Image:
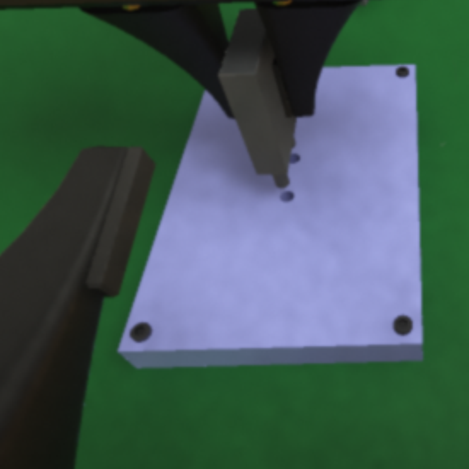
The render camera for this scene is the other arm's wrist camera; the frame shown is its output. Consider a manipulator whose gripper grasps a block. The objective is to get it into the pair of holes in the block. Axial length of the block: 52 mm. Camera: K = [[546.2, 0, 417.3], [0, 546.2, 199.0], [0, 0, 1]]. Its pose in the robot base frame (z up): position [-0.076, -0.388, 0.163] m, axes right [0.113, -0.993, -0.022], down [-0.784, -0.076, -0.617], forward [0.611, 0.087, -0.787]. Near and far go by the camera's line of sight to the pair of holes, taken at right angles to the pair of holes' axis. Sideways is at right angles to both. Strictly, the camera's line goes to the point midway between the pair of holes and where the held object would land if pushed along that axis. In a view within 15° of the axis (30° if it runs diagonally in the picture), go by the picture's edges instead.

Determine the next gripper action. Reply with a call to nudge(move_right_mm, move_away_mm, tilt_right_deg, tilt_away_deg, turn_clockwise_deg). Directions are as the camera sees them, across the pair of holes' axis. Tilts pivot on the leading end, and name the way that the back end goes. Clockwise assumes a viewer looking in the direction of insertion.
nudge(0.0, 0.0, 0, 0, 0)
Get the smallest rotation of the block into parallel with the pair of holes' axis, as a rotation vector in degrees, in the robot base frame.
[0, 0, 0]
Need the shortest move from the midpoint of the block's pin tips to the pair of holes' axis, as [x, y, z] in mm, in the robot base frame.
[0.0, 0.0, 0.0]
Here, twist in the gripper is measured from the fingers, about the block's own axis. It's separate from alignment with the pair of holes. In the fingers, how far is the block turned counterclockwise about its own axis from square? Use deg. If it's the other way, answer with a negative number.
0
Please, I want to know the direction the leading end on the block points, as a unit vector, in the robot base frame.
[0.00, 0.00, -1.00]
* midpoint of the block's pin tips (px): (286, 164)
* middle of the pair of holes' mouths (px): (290, 177)
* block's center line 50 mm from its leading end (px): (248, 45)
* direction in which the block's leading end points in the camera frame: [0.02, 0.62, 0.79]
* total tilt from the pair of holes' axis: 0°
